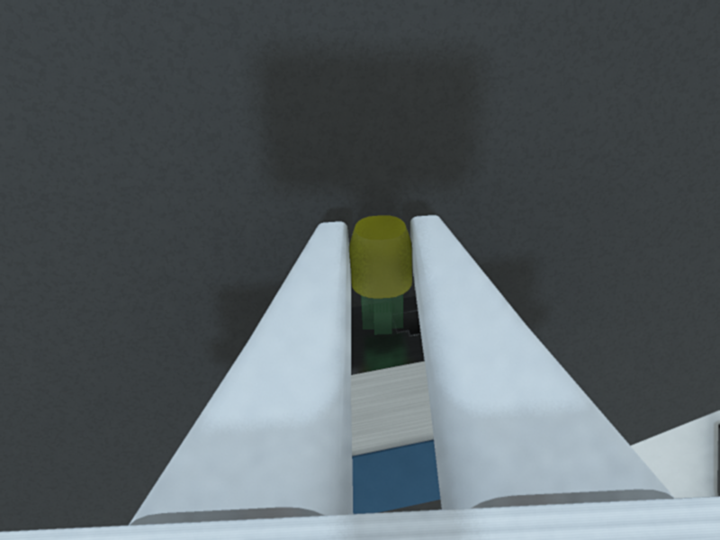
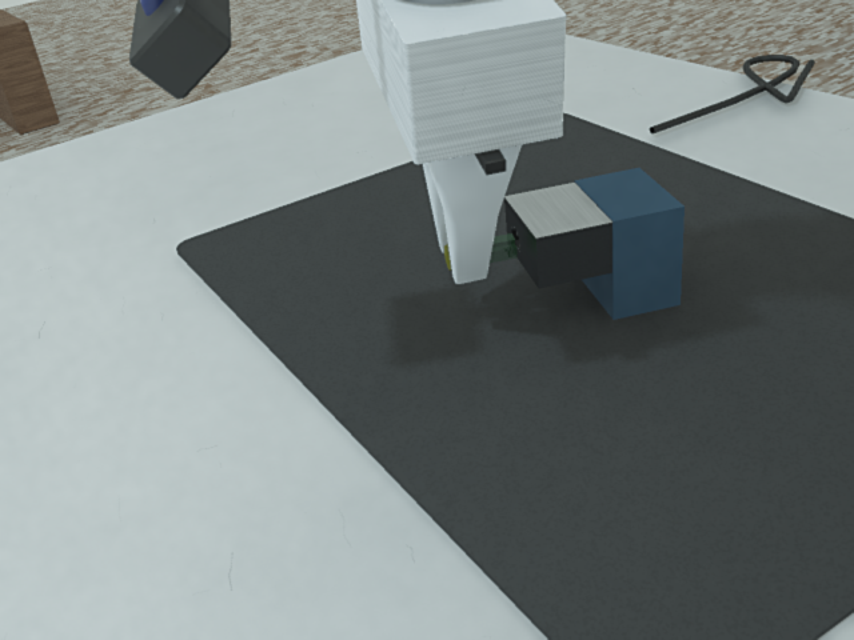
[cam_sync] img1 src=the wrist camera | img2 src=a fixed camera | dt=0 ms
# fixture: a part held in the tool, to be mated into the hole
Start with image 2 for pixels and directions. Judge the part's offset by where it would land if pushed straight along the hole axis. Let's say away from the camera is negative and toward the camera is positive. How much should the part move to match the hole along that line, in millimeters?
-10 mm
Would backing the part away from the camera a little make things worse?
No
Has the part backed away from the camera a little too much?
No
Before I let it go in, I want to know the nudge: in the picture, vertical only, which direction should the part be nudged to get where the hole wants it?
Up
